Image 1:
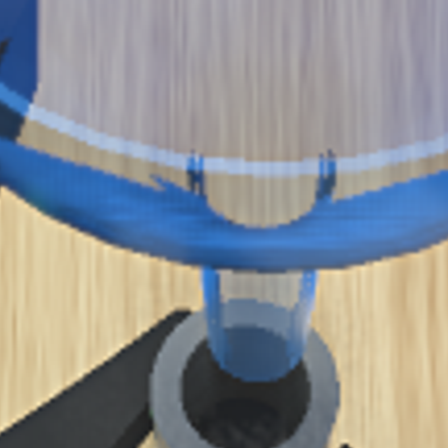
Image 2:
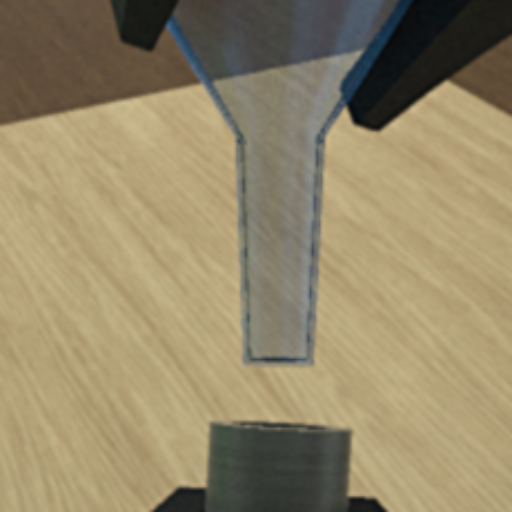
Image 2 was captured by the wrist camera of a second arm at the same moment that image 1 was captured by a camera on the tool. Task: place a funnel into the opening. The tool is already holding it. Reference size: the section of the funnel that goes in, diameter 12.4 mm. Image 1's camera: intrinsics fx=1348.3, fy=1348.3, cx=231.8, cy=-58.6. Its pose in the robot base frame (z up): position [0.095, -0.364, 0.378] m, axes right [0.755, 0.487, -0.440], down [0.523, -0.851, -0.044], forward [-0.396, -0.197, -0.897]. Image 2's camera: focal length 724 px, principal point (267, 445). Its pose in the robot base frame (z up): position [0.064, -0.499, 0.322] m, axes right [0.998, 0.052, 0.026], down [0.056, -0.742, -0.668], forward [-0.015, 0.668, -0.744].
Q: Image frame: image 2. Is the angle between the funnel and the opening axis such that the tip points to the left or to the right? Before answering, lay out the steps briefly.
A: Tip at (278, 365)
30 mm back along its center line: (280, 146)
If it were straight, that would be at (290, 145)
The difference has a component of 10.5 px to the left
At about 7.28 px/mm, that's 10.5 / 7.28 = 1.4 mm
Its rear end leans asin(1.4 / 30) = 3° that way, so its tip points to the right
Final answer: right
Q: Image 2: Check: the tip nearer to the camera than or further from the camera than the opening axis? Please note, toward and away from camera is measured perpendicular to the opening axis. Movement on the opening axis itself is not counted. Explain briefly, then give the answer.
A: Image 2: tip at (278, 365), opening at (280, 425)
Image 1: tip at (257, 334), opening at (245, 388)
Let g be the gap along the axis, d the offset away from image 2's camera, and s the offset to the right in image 2
s ≈ -0.8 mm
In image 2 it looks 8.4 mm out along the axis: 1.0 g + 0.05 d = 8.4
In image 1 it looks 5.2 mm out along the axis: 0.34 g + 0.75 d - 0.56 s = 5.2
Solving: g = 8.3 mm, d = 2.6 mm
Final answer: further
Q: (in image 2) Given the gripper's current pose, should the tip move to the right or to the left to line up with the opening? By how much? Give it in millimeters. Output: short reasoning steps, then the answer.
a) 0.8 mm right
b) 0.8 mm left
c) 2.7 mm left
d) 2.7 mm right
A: Tip at (278, 365), opening at (280, 425)
Gap along the axis ≈ 8.2 mm
Pushed straight in, it lands at (275, 424)
Its miss has a component of 5.8 px to the left
Scale that way ≈ 7.18 px/mm
Offset = 5.8 / 7.18 = 0.8 mm
Final answer: a
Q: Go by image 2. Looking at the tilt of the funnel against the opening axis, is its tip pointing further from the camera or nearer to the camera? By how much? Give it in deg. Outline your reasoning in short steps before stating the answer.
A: If it were straight, the funnel would be seen about 92° from end-on
It's seen about 93° from end-on
Its rear end leans 93 - 92 = 1° further from the camera, so its tip points nearer to the camera
Final answer: nearer, 1°
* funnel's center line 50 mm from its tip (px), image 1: (265, 33)
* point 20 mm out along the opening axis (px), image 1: (250, 310)
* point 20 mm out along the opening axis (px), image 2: (289, 277)
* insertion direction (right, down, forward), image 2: [-0.05, 1.00, 0.08]
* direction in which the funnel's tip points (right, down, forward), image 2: [-0.01, 1.00, 0.05]
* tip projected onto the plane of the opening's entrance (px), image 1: (255, 365)
